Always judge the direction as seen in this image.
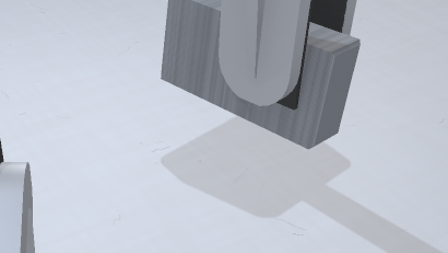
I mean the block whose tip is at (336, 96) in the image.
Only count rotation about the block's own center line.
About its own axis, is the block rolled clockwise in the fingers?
yes
